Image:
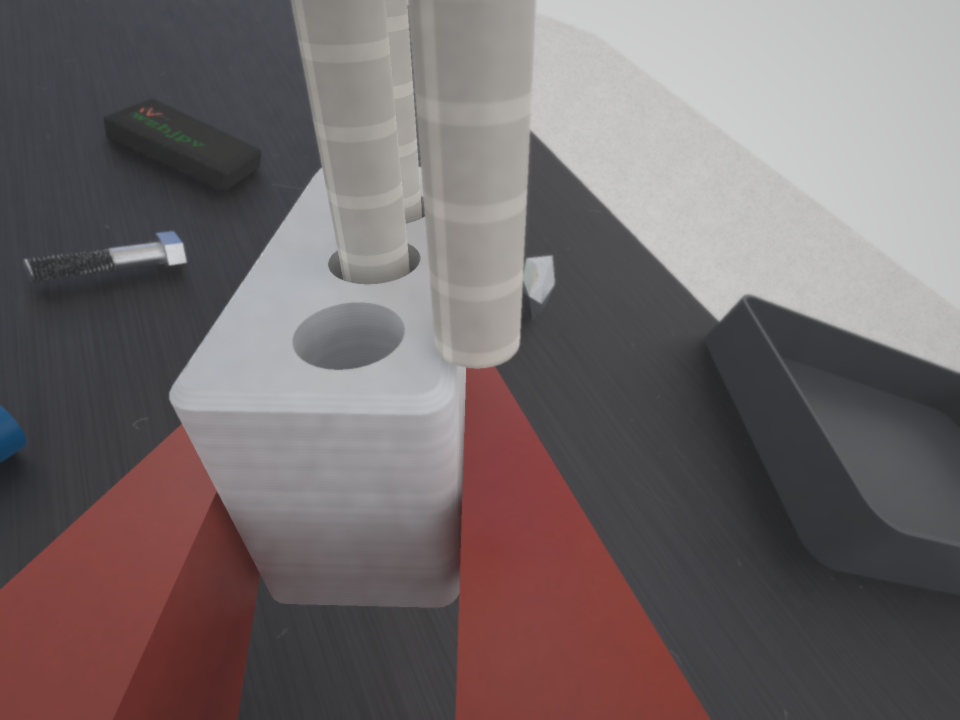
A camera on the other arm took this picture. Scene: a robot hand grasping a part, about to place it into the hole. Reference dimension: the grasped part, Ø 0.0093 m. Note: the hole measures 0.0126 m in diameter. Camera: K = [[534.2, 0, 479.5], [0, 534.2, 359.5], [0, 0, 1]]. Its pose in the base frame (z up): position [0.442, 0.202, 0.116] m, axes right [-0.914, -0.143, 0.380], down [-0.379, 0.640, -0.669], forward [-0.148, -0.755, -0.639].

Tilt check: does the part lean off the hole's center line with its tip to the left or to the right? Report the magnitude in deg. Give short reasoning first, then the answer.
Tip at (477, 340)
20 mm back along its center line: (474, 156)
If it were straight, that would be at (477, 157)
The difference has a component of 2.5 px to the left
At about 11.52 px/mm, that's 2.5 / 11.52 = 0.2 mm
Its rear end leans asin(0.2 / 20) = 1° that way, so its tip points to the right
=> 1° right
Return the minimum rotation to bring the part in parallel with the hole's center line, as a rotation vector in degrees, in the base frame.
[-1, -1, 0]
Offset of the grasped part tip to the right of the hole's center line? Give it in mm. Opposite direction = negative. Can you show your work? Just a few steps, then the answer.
Tip at (477, 340), hole at (349, 333)
Gap along the axis ≈ 0.7 mm
Pushed straight in, it lands at (477, 345)
Its miss has a component of 126.0 px to the right
Scale that way ≈ 8.97 px/mm
Offset = 126.0 / 8.97 = 14.0 mm
=> 14.0
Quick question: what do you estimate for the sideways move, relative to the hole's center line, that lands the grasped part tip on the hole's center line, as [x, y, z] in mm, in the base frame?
[13.6, -0.1, -5.6]
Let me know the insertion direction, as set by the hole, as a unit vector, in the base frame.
[-0.38, 0.00, -0.93]
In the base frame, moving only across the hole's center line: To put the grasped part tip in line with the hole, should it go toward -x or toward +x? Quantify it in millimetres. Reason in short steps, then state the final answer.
Move to the right ≈ -14.0 mm, along [-0.88, -0.29, 0.36]
Move away from the viewer ≈ 4.4 mm, along [0.27, -0.96, -0.11]
x: -14.0 × -0.88 + 4.4 × 0.27 = 13.5 mm
=> 13.5 mm +x
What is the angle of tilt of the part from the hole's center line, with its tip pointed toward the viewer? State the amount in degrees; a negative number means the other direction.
1
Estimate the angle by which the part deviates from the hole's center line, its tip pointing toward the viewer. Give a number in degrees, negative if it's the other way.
1
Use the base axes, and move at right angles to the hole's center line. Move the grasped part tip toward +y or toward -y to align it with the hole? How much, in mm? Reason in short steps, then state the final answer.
Move to the right ≈ -14.0 mm, along [-0.88, -0.29, 0.36]
Move away from the viewer ≈ 4.4 mm, along [0.27, -0.96, -0.11]
y: -14.0 × -0.29 + 4.4 × -0.96 = -0.2 mm
=> 0.2 mm -y
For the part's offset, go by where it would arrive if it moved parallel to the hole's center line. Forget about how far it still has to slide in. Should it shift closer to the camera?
No
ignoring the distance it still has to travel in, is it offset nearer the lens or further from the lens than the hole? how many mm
nearer the lens, 4.4 mm
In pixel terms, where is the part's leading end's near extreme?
(484, 367)
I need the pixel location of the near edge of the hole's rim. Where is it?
(347, 369)
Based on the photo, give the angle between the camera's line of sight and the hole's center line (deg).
54
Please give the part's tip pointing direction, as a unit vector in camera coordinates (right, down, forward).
[0.01, 0.77, 0.64]
